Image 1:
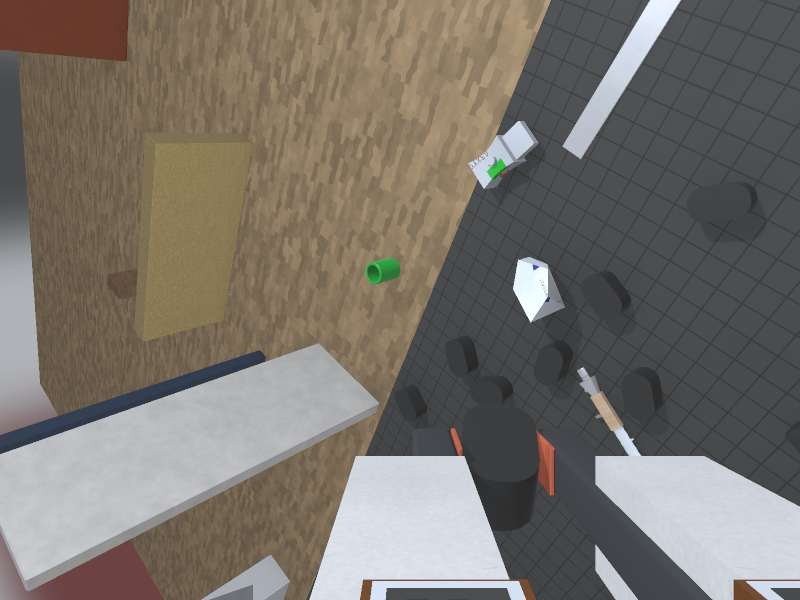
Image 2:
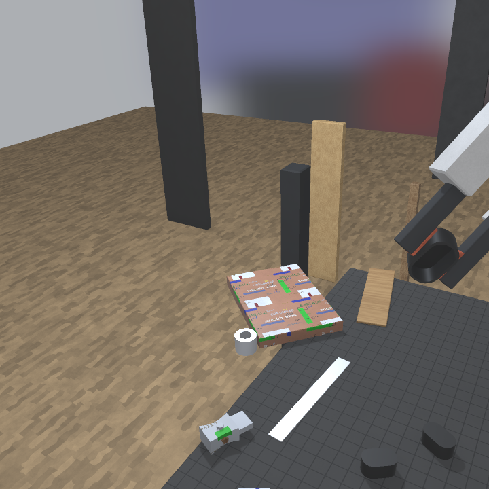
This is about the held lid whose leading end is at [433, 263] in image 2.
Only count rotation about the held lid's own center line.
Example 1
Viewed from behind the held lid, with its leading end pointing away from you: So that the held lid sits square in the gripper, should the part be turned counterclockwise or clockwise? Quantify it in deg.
counterclockwise, 8 deg
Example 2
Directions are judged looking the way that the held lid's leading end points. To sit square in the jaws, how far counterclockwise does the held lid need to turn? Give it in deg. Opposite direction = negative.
+8
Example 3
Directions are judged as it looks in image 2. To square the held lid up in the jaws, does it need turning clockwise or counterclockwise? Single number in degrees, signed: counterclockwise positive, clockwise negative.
-8
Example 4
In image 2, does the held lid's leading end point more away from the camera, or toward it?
toward
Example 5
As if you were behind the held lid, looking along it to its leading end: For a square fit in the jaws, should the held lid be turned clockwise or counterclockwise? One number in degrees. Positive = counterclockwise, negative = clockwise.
+8
